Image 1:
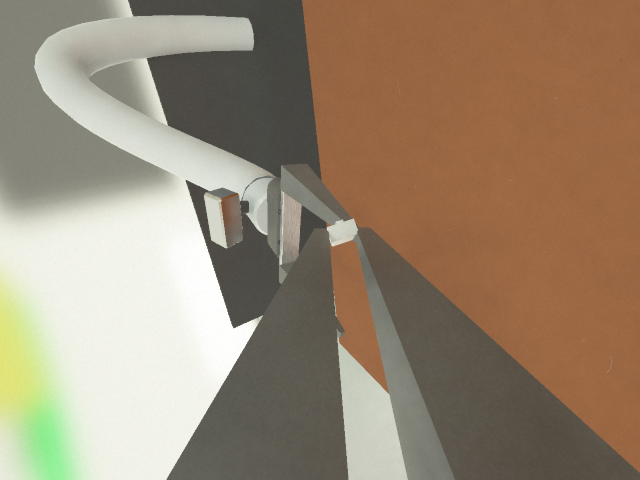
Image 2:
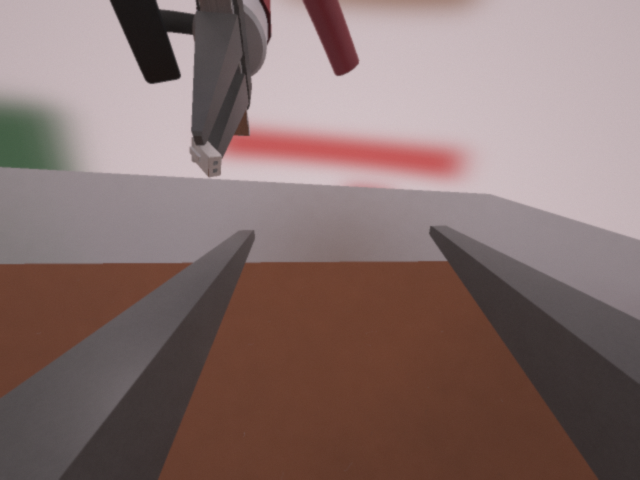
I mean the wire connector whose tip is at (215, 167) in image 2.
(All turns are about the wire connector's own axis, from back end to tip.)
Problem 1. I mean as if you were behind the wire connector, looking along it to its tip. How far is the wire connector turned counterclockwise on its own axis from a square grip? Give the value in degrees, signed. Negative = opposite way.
17

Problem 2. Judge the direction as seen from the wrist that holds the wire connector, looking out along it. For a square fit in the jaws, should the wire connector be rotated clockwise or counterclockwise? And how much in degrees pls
Clockwise, 17°

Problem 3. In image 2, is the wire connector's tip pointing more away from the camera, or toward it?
Toward

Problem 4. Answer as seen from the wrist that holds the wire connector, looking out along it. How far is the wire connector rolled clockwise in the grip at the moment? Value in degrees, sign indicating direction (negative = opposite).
-17
